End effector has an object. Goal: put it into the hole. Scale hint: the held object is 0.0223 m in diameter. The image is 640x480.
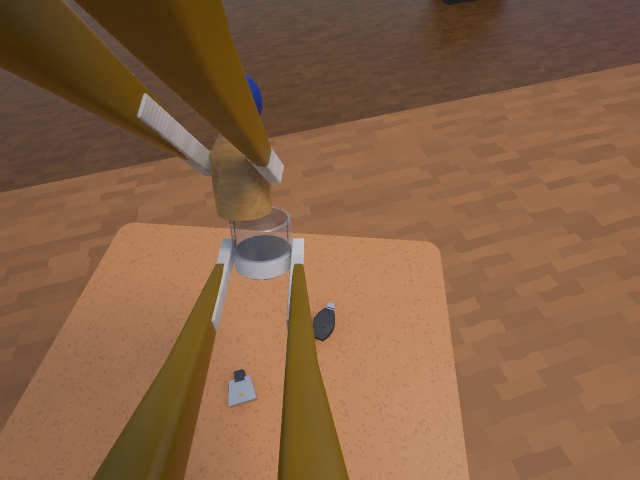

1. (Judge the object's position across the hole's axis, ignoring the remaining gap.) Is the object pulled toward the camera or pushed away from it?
pulled

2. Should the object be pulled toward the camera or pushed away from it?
pushed

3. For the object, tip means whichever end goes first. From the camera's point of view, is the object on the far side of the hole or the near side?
The near side

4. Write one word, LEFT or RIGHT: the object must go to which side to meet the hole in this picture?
RIGHT

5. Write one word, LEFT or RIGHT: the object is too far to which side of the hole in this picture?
LEFT

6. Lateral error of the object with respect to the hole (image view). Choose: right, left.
Left
